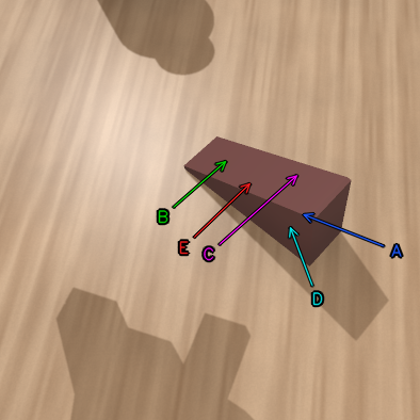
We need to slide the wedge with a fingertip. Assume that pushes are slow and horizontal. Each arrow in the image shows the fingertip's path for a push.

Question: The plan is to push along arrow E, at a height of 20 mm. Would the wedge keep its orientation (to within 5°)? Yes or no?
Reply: No
